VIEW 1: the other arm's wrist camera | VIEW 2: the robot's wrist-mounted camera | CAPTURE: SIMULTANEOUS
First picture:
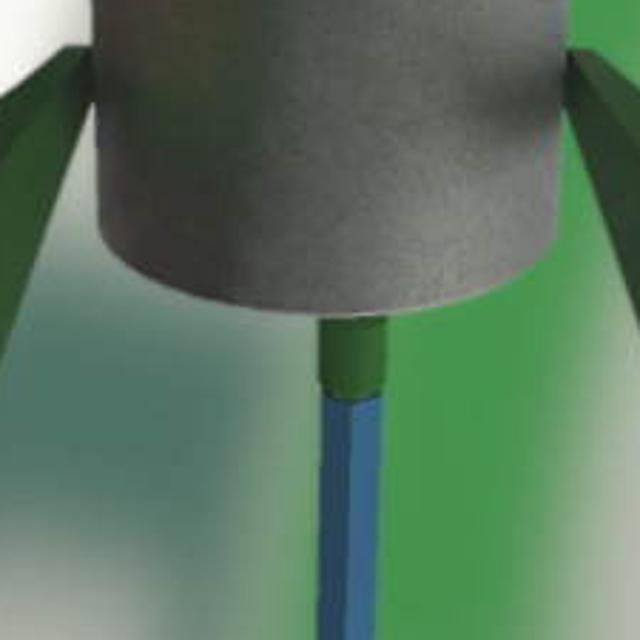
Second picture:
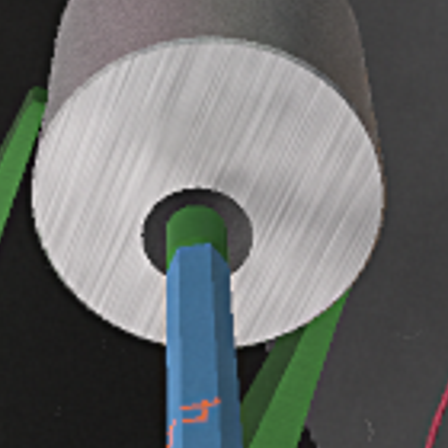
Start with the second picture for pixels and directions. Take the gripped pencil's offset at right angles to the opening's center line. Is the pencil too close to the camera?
Yes.
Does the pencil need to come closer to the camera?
No.
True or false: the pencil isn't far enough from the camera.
True
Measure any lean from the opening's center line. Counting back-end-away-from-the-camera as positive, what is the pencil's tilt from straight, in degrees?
-2 degrees
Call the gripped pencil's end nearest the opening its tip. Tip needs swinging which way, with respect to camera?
Toward the camera.
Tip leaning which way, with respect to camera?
Away from the camera.
